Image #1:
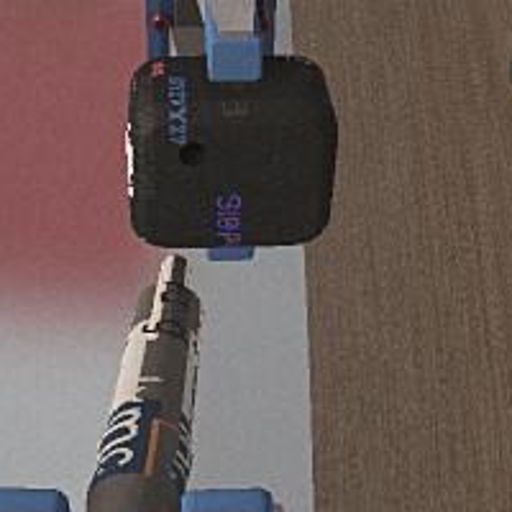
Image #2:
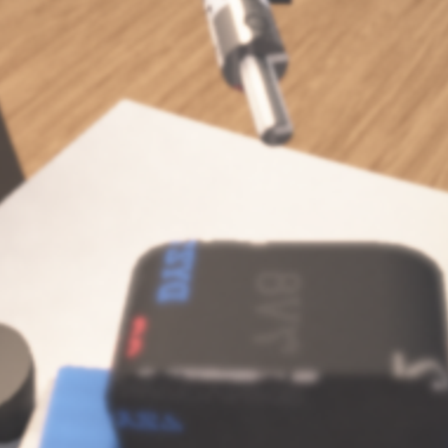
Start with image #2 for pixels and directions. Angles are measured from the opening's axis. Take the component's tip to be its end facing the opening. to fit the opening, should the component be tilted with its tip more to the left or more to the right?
left

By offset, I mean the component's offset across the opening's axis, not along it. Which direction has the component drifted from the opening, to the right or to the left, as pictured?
It has drifted to the right.

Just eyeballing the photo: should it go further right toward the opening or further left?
It should go further left.

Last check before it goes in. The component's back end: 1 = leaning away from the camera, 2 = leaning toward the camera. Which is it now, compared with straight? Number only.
2

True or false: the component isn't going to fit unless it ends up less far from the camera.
False
